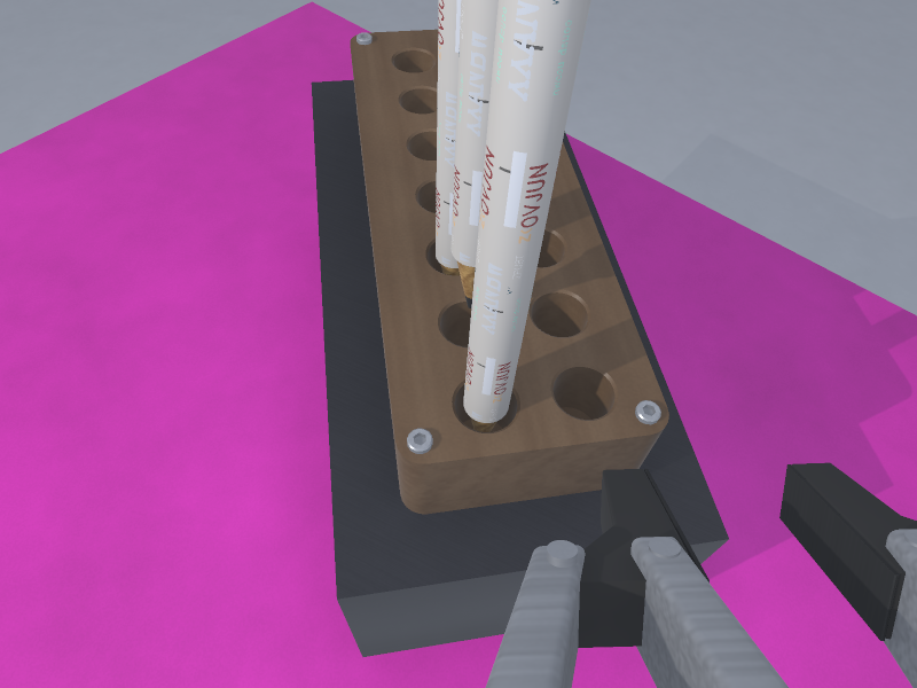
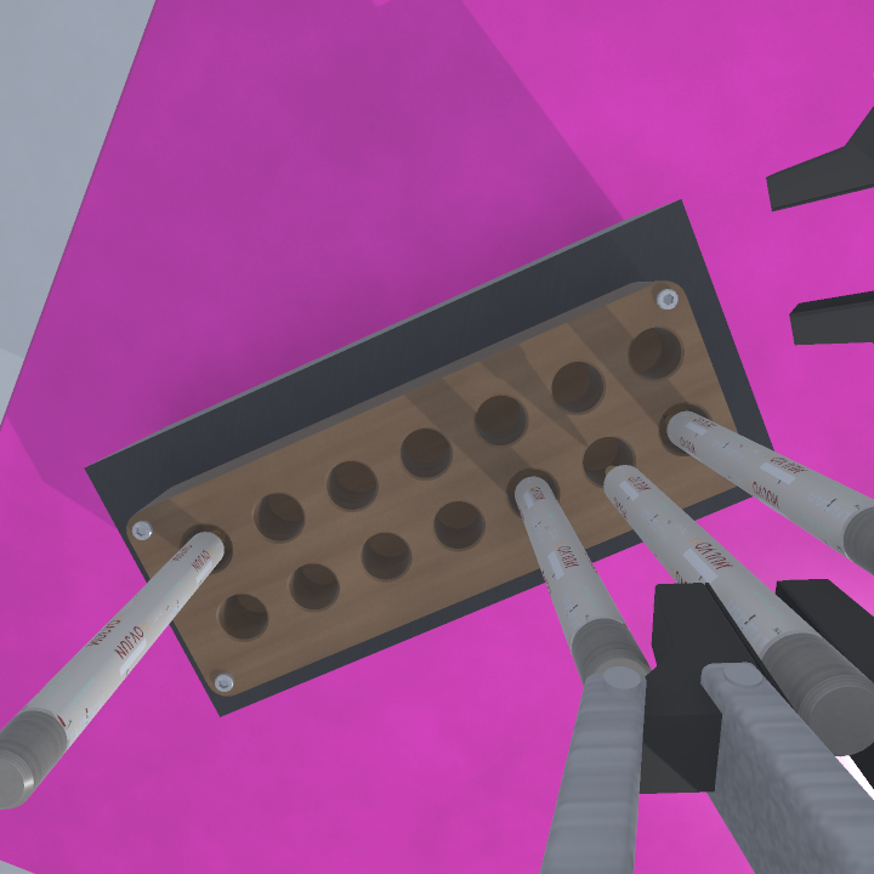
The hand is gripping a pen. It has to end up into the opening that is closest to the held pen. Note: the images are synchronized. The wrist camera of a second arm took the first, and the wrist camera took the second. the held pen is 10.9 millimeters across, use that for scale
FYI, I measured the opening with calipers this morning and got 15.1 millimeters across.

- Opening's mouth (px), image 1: (469, 322)
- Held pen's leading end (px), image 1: (470, 306)
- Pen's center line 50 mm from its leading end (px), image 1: (483, 143)
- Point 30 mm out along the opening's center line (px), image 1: (476, 240)
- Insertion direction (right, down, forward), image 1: [-0.04, 0.58, 0.81]
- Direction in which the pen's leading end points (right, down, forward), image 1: [-0.04, 0.58, 0.81]
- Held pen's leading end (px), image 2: (607, 467)
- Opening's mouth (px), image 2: (608, 462)
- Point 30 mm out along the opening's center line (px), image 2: (633, 487)
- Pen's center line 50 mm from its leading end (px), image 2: (654, 517)
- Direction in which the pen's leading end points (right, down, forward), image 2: [0.00, -0.19, 0.98]
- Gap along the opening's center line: 5 mm
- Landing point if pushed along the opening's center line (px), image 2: (603, 463)
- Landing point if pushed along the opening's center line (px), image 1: (469, 317)
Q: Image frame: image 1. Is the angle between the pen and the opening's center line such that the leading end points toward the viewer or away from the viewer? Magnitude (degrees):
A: 0°
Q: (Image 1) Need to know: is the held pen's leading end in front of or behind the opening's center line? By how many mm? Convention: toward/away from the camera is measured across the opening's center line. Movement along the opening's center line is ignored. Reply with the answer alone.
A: Behind, 1 mm
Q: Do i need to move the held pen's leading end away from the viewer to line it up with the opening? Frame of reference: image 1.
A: No
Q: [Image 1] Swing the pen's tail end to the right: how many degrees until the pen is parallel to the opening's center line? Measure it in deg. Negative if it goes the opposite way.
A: 0
